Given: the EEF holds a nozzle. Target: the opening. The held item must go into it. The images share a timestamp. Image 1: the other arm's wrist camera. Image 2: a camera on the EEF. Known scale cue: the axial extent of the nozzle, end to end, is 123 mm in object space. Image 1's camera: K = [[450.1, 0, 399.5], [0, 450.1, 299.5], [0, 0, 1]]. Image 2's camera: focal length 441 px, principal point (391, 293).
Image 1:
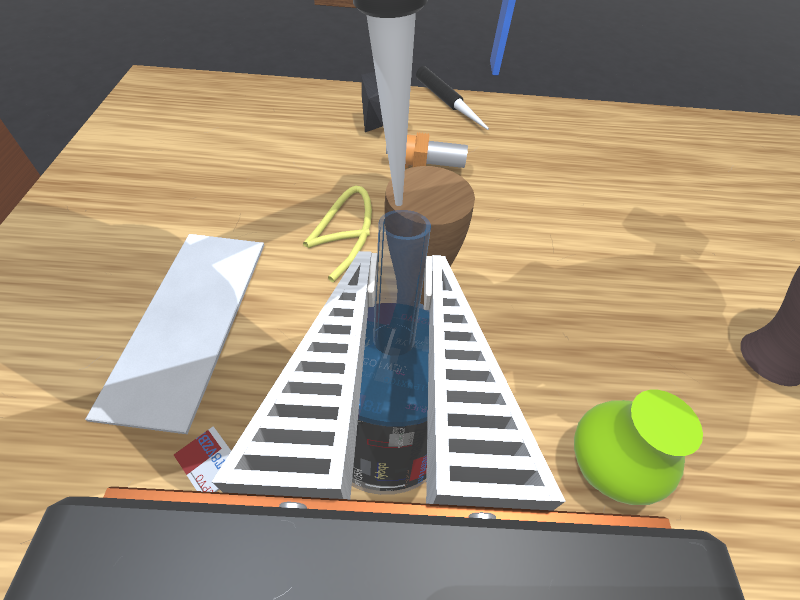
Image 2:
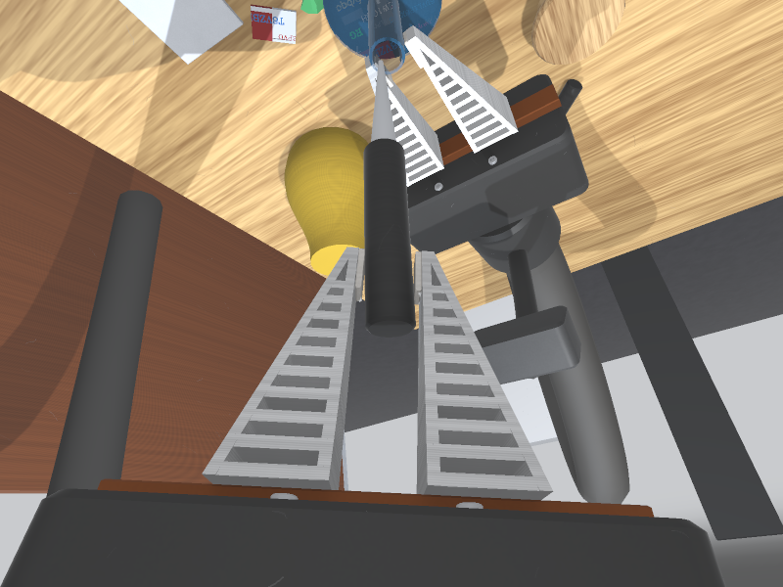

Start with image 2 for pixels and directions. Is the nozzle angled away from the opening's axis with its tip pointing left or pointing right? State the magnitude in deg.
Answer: right, 1°
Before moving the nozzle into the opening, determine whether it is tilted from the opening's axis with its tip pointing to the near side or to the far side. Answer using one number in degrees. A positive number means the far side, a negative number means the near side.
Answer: -10
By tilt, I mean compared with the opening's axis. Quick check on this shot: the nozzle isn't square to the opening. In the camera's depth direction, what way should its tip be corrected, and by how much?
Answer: Away from the camera, 10°
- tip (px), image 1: (398, 203)
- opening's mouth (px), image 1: (404, 224)
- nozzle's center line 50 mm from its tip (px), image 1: (391, 14)
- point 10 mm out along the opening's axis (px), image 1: (407, 194)
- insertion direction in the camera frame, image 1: [-0.07, 0.72, 0.69]
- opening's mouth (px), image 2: (387, 56)
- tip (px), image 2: (380, 62)
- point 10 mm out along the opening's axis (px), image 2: (388, 67)
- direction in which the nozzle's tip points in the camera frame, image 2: [-0.04, -0.89, 0.45]
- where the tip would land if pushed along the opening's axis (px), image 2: (380, 55)
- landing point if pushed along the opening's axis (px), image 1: (397, 220)
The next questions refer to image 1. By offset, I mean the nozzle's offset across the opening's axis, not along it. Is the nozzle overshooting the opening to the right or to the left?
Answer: left
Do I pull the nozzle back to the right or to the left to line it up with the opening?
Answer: right
